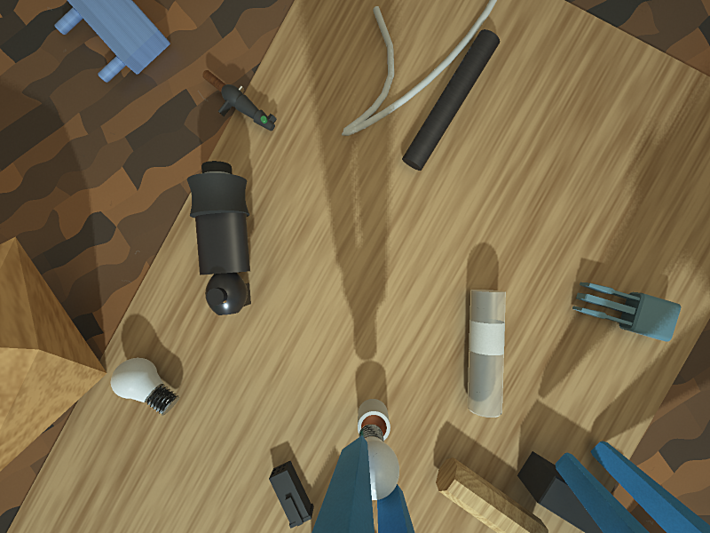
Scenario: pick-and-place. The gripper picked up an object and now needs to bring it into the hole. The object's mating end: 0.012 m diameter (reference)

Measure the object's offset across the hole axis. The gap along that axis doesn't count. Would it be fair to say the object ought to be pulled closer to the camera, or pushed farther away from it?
pushed
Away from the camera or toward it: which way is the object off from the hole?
toward
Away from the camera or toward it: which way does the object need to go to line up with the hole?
away
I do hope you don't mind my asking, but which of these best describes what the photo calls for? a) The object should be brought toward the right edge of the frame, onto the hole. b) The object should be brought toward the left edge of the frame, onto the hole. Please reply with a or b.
a
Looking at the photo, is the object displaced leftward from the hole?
Yes
